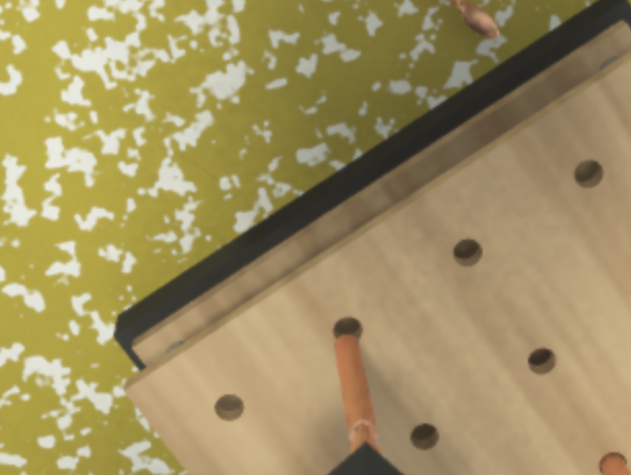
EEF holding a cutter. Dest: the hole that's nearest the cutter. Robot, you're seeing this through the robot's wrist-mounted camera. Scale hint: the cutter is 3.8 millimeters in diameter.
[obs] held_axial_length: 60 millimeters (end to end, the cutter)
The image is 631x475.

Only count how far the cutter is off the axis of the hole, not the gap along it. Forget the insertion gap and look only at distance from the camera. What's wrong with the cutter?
Too far from the camera.

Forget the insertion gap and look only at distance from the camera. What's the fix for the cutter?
Move it toward the camera.
